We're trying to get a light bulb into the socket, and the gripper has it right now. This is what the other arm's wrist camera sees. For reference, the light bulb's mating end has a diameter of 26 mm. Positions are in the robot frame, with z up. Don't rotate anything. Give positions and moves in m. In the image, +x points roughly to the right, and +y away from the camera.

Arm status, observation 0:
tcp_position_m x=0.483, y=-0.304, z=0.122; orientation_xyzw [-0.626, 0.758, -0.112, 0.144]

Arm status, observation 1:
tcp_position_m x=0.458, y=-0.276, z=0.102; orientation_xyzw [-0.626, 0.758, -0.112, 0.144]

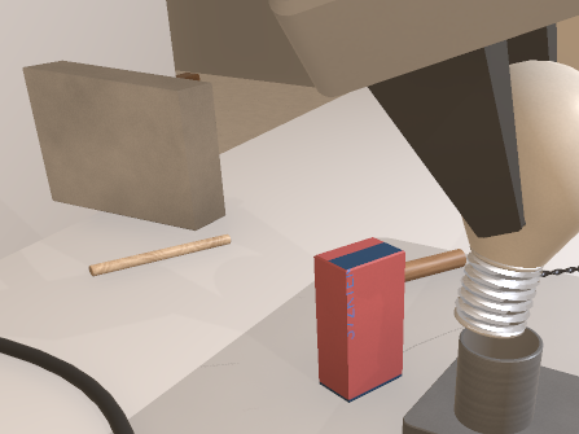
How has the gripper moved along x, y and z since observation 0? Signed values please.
x=-0.025, y=0.028, z=-0.020
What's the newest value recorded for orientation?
[-0.626, 0.758, -0.112, 0.144]
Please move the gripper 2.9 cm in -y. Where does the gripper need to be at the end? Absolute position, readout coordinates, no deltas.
x=0.458, y=-0.305, z=0.102
